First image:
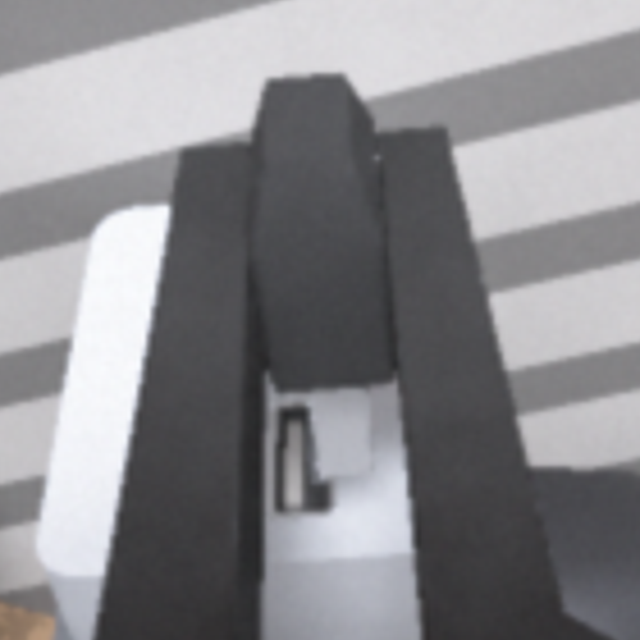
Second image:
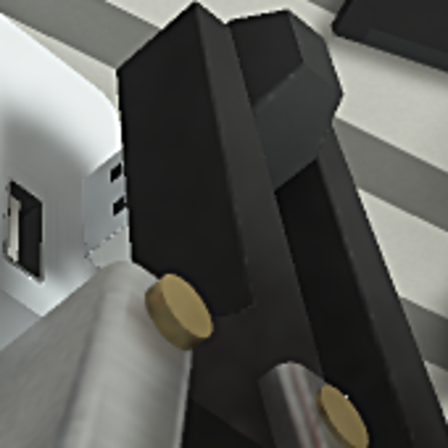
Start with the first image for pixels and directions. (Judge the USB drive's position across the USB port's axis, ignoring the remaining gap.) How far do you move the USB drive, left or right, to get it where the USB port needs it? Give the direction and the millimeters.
4.1 mm left

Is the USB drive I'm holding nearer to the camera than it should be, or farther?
It's nearer than it should be.
